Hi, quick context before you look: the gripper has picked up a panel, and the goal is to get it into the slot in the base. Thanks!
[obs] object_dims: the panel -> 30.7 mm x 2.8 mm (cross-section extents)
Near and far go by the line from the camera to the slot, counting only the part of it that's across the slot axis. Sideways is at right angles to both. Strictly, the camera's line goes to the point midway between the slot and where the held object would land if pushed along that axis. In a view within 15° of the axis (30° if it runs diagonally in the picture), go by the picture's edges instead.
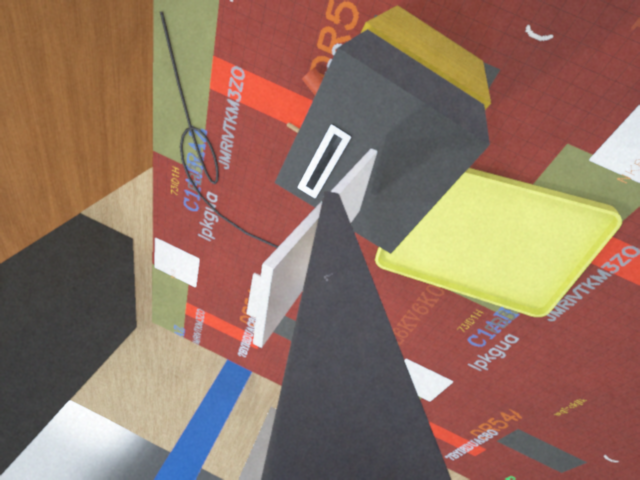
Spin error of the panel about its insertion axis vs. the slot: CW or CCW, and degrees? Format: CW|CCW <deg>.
CCW 16

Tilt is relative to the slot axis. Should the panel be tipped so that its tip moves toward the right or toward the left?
Its tip should move toward the left.

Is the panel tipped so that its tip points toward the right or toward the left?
Its tip points toward the right.

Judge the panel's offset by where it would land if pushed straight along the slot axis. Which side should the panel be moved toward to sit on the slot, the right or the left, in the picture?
left
